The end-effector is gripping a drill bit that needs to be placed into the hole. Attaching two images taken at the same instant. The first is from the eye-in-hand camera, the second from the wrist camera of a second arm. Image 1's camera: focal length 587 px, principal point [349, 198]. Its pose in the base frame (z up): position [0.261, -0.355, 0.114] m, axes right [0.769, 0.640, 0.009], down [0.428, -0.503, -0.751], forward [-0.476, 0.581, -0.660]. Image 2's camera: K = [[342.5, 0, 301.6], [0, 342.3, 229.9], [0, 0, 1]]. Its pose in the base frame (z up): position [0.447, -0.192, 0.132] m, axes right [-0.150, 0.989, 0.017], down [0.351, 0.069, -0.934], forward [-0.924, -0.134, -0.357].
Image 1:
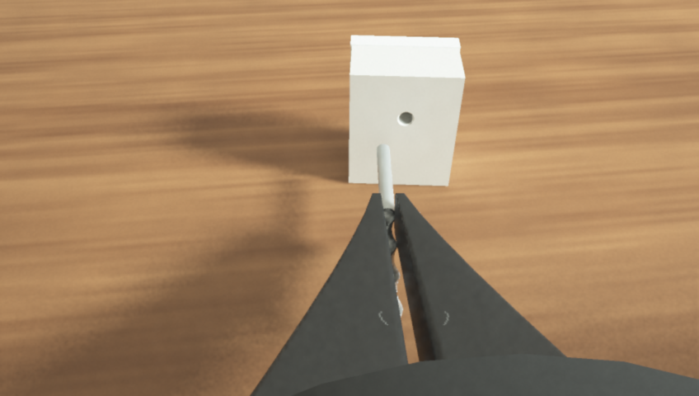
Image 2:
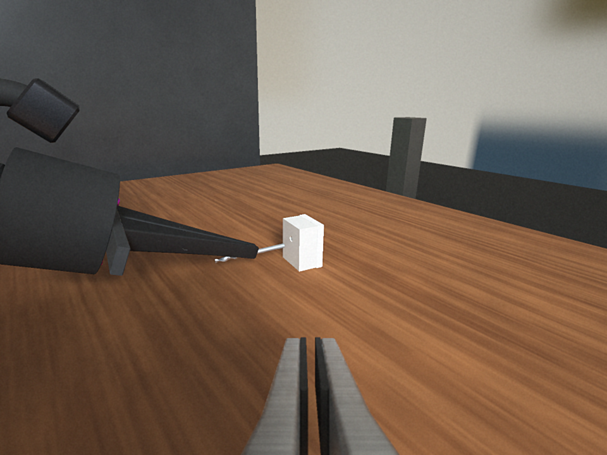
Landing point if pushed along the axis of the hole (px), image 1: [382, 140]
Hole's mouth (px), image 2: [291, 238]
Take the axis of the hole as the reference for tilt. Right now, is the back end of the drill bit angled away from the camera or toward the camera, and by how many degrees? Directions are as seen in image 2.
Toward the camera, 2 degrees
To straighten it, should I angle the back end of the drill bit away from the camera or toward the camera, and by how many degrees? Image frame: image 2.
Away from the camera, 2 degrees
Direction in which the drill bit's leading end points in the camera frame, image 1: [0.00, -0.67, 0.74]
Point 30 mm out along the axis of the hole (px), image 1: [410, 188]
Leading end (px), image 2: [284, 245]
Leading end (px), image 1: [382, 148]
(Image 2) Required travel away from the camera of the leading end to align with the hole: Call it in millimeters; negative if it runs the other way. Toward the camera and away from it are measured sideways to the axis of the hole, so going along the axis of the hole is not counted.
-8.7
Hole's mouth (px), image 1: [405, 118]
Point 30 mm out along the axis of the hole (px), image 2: [257, 245]
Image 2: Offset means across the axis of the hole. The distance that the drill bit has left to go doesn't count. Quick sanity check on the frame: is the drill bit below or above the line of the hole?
Below
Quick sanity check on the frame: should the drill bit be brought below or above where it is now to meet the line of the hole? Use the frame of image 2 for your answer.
Above
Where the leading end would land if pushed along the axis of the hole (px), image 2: [287, 244]
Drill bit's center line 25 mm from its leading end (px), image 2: [257, 251]
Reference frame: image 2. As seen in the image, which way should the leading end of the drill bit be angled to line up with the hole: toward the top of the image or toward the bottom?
bottom
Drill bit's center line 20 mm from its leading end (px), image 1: [386, 195]
